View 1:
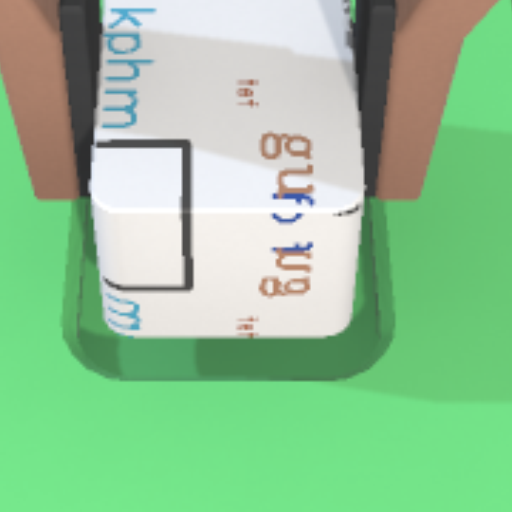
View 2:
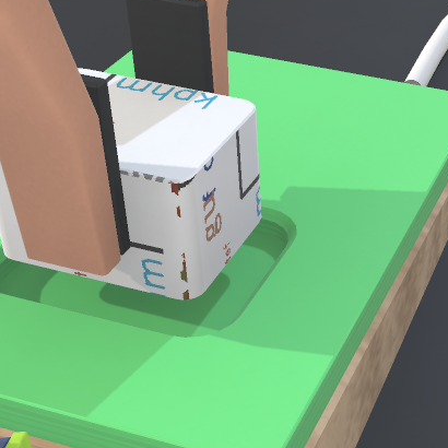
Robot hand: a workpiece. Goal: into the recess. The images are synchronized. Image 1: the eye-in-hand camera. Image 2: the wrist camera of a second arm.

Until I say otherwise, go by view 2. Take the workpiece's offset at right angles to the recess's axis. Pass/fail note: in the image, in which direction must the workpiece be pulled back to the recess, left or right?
Right
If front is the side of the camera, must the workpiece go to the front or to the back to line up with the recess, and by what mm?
To the front, 0.7 mm.
